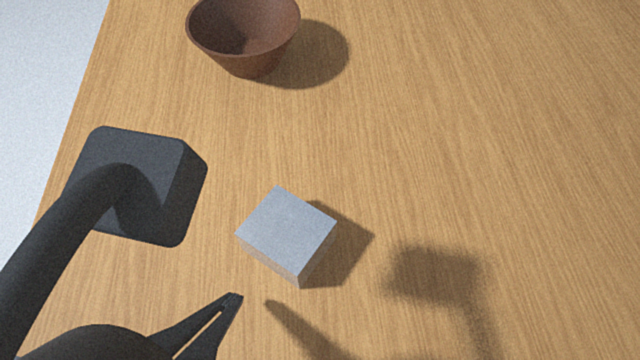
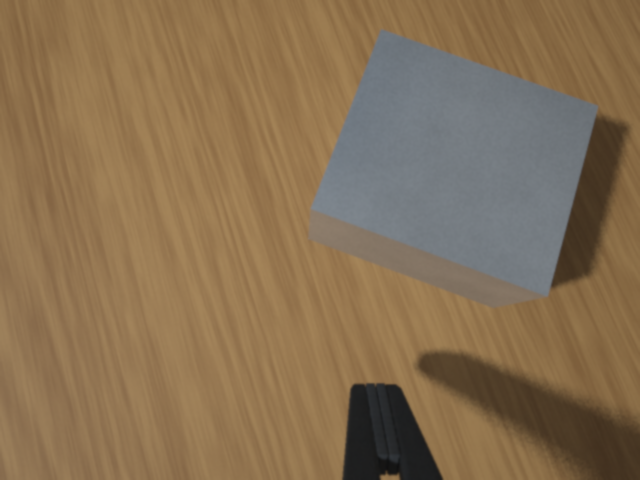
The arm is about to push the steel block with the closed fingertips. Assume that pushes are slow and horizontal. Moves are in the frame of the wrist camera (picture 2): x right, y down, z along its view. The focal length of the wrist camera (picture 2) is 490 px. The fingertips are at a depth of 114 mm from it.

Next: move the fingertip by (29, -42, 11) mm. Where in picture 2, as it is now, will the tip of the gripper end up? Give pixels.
(485, 211)

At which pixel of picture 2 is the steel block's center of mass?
(440, 178)

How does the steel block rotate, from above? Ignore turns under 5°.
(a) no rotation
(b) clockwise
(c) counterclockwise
c
